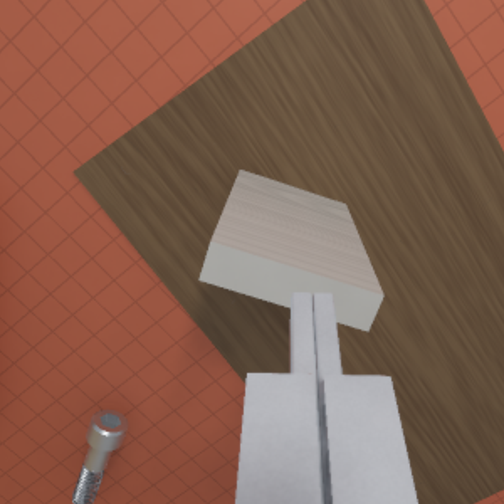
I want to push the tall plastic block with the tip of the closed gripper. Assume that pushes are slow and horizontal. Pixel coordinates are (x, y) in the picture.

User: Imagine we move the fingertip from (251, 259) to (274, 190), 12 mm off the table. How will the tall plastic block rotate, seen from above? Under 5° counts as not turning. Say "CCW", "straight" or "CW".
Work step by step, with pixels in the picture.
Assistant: In the picture, it goes mostly up.
The center of mass is at (290, 232). Projected to the push's height, it's at (289, 204).
The push's line passes left of the center of mass.
Pushing up, left of the center of mass, turns it clockwise.
Answer: CW
